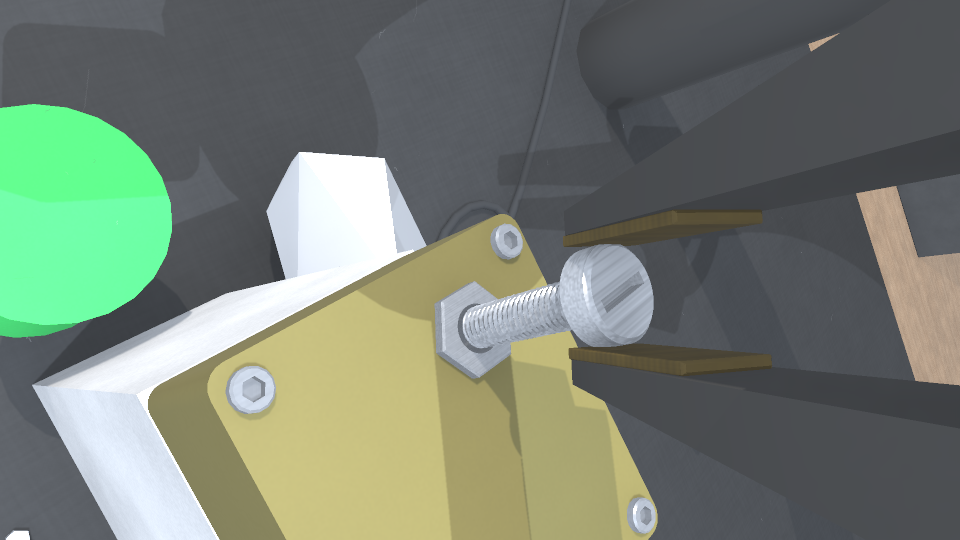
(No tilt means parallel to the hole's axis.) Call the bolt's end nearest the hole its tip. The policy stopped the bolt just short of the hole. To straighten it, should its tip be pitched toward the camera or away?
Its tip should be pitched away from the camera.
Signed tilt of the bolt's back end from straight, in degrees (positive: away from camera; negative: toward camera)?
+2°
